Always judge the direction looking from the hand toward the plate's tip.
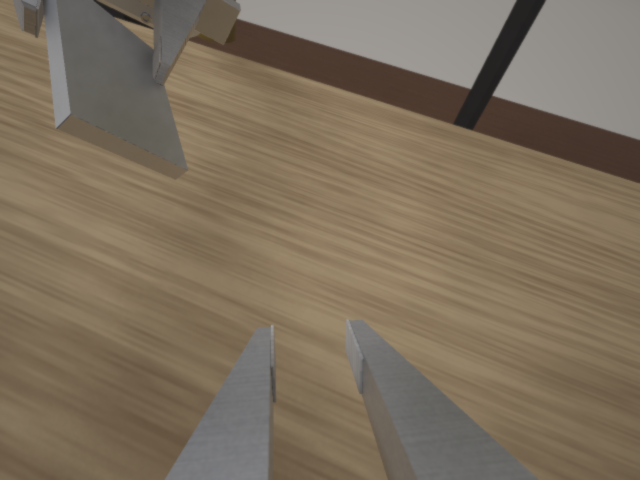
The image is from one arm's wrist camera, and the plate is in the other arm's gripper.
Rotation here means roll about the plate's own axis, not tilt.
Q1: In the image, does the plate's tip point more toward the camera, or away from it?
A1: Toward
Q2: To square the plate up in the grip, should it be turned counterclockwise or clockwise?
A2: Clockwise
